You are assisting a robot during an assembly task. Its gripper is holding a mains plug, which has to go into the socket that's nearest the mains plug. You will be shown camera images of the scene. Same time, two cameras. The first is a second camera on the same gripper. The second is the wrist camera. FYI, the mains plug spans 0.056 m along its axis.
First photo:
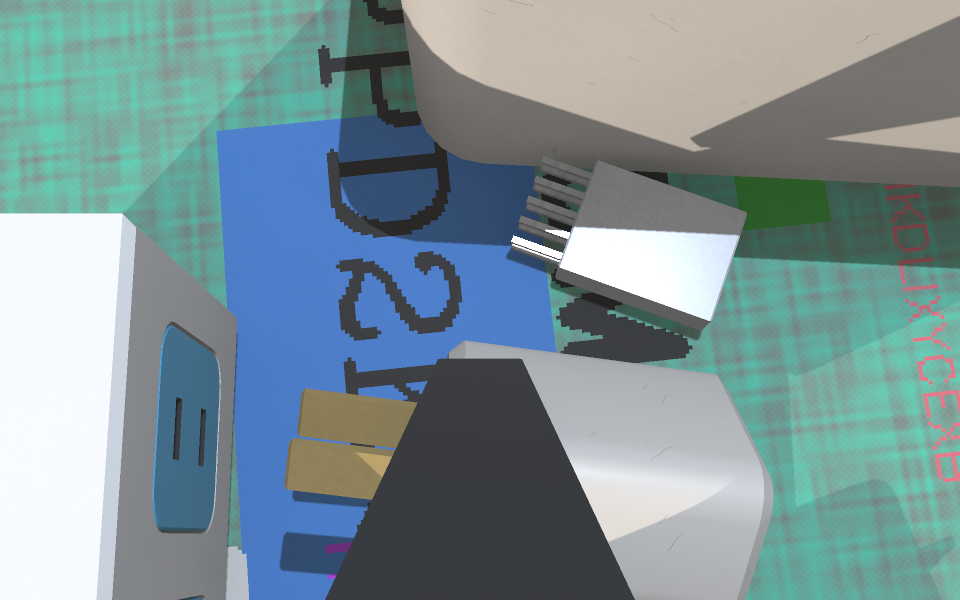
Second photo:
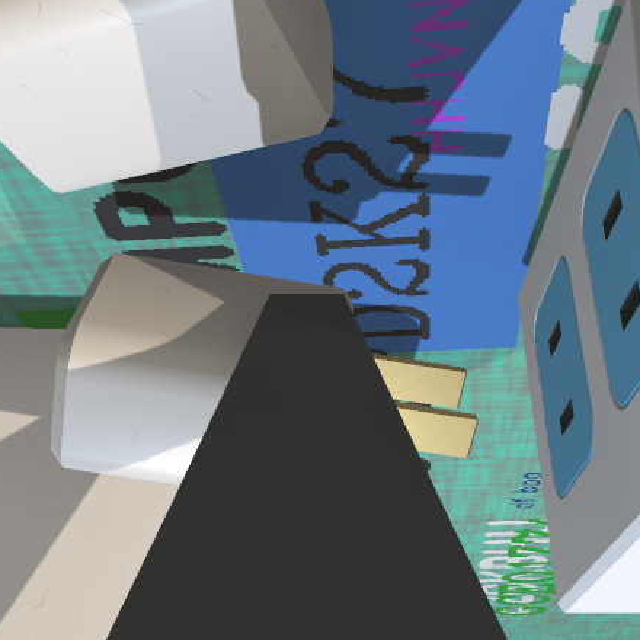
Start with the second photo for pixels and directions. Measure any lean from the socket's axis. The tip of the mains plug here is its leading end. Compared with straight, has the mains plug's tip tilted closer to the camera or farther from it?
Farther from the camera.
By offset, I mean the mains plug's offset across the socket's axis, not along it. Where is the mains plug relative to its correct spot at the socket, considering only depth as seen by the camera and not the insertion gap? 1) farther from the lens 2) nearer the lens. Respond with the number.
2
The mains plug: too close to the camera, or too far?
Too close
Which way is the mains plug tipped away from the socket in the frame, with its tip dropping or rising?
dropping
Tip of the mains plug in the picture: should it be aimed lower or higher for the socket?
higher
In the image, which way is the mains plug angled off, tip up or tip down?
Tip down
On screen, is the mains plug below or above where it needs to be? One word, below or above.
below
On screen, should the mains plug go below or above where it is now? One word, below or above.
above
